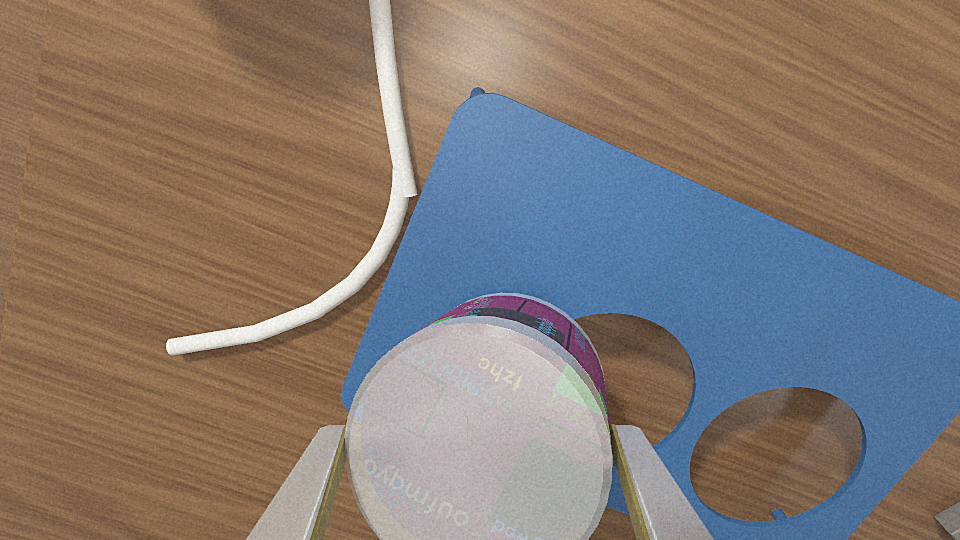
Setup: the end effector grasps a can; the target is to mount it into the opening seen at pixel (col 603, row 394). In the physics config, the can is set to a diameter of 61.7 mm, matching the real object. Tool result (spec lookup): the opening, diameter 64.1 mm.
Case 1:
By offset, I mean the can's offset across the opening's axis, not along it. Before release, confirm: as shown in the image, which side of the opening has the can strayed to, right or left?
Left
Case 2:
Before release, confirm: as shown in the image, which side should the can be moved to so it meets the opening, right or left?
Right
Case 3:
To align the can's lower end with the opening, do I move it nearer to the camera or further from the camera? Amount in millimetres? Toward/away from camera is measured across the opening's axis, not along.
Further, 18 mm
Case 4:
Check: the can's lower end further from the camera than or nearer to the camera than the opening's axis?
Nearer
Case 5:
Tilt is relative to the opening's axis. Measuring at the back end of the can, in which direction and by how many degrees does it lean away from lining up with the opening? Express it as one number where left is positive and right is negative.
+6°
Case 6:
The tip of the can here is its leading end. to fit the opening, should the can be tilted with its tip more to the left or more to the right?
left
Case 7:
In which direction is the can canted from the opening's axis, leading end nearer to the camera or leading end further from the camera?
Further
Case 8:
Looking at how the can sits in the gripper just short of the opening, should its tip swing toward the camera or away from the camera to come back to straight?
Its tip should swing 20° toward the camera.
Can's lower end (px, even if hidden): (508, 385)
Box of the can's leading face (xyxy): [423, 298, 598, 471]
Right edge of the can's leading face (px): (596, 371)
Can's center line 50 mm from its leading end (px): (481, 440)
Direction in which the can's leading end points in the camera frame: [0.18, -0.08, 0.98]
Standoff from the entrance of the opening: 11 mm
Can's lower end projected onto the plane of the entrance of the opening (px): (506, 367)
